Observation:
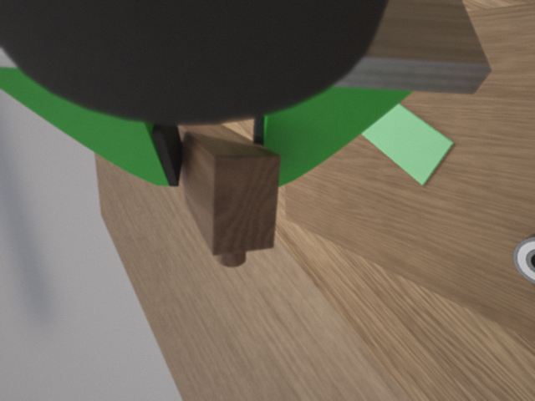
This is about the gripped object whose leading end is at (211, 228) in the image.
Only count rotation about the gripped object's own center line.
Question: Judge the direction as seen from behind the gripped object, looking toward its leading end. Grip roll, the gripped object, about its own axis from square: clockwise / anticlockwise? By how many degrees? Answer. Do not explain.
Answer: Anticlockwise, 20°

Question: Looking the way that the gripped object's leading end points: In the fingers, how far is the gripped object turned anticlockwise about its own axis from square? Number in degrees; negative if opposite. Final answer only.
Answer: 20
